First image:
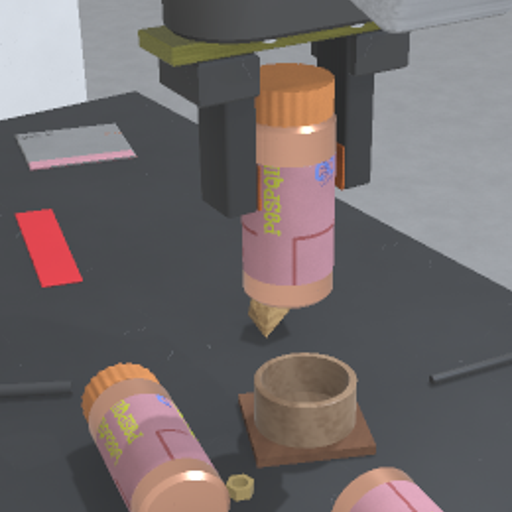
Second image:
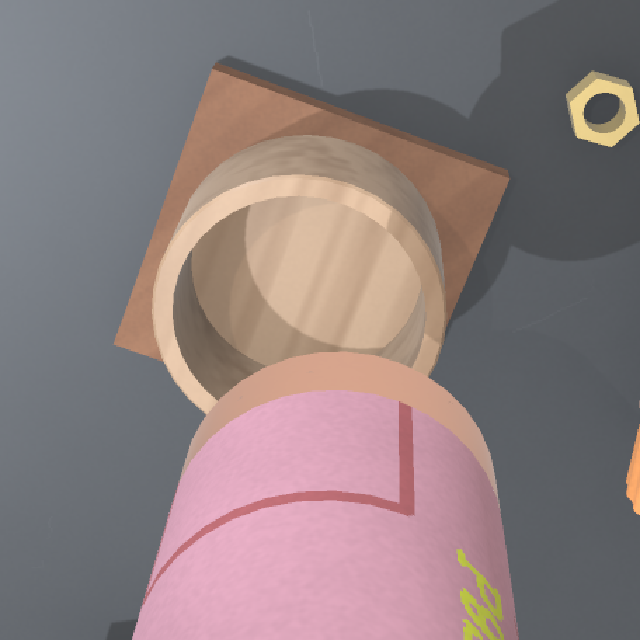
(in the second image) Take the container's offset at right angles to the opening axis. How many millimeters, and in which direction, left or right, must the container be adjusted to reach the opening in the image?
7 mm, left

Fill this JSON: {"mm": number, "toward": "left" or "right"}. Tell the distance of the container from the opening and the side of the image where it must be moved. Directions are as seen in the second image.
{"mm": 7, "toward": "left"}
